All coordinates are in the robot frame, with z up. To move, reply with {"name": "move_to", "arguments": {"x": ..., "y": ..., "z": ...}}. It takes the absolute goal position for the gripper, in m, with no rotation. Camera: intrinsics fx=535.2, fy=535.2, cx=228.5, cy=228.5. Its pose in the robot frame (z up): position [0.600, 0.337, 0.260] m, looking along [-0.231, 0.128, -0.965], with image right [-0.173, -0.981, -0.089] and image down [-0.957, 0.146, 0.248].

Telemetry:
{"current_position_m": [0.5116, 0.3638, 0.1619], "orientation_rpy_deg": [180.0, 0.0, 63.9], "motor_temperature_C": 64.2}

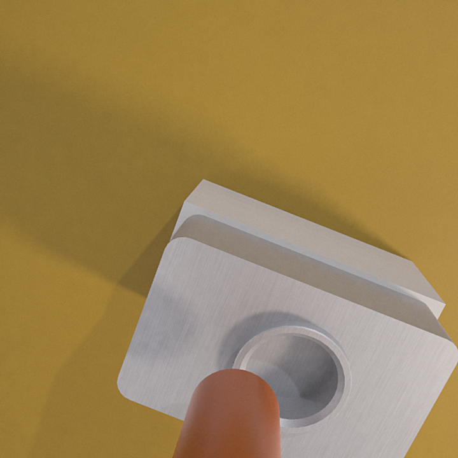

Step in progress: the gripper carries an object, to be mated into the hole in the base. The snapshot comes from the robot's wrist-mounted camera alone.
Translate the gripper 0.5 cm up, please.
{"name": "move_to", "arguments": {"x": 0.5116, "y": 0.3638, "z": 0.1669}}
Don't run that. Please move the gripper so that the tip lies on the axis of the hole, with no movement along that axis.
{"name": "move_to", "arguments": {"x": 0.5089, "y": 0.3460, "z": 0.1619}}
